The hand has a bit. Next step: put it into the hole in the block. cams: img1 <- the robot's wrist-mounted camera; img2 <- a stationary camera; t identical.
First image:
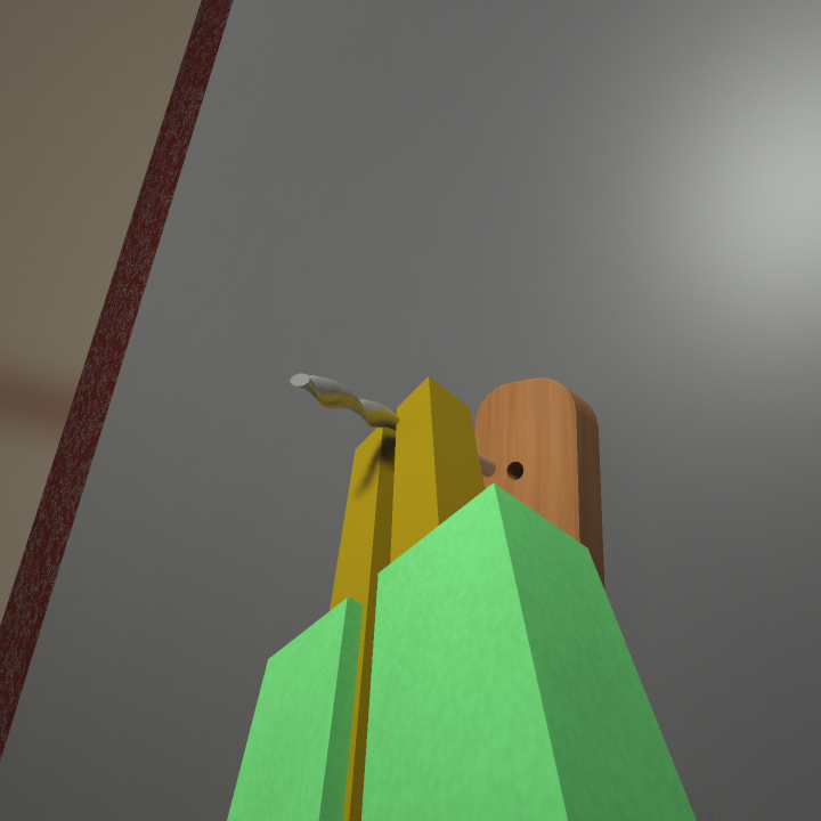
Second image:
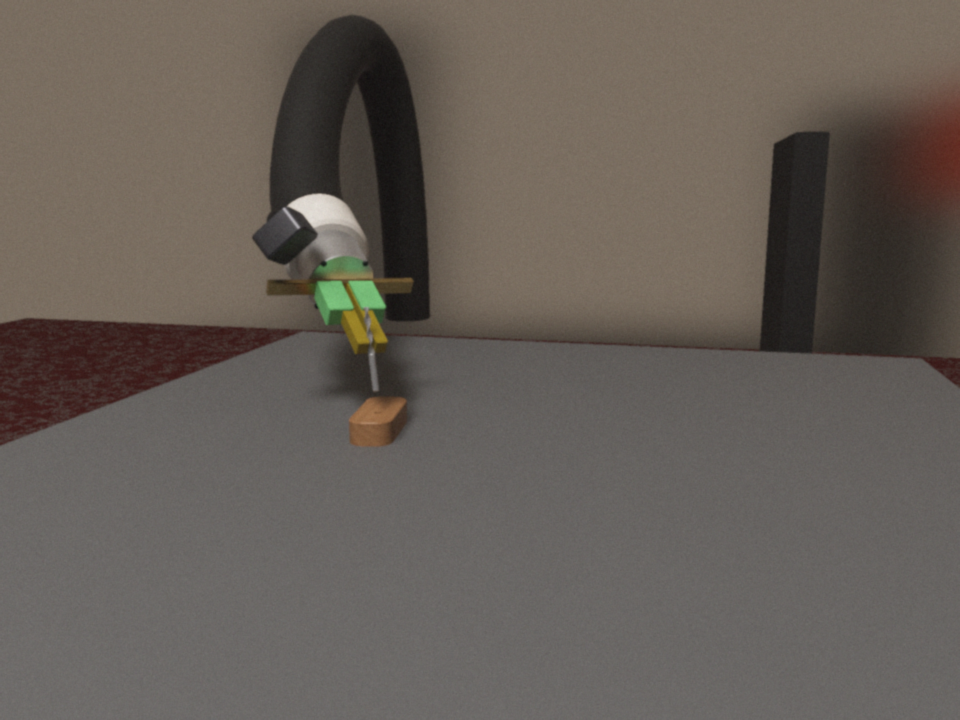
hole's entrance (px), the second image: (377, 412)
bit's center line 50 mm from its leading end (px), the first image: (358, 407)
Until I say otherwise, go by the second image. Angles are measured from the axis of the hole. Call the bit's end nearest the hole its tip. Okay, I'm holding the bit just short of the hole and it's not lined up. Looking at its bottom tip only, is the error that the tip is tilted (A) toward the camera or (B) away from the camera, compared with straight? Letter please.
B
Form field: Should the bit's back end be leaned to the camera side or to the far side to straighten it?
The back end should be leaned 1.6° to the far side.
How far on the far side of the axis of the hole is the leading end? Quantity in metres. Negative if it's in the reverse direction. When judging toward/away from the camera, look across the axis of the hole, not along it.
0.0023
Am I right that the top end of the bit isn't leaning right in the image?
Yes
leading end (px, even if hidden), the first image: (488, 468)
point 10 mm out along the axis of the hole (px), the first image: (497, 464)
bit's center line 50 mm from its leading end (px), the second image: (368, 325)
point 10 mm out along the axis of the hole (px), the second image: (377, 399)
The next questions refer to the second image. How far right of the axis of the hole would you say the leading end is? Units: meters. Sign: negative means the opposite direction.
-0.0007
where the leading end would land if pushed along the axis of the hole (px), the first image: (519, 478)
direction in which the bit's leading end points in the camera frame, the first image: [0.58, 0.31, 0.75]
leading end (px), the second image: (376, 390)
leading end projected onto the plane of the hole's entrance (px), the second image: (376, 411)
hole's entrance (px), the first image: (515, 470)
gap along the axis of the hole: 0.0163 m
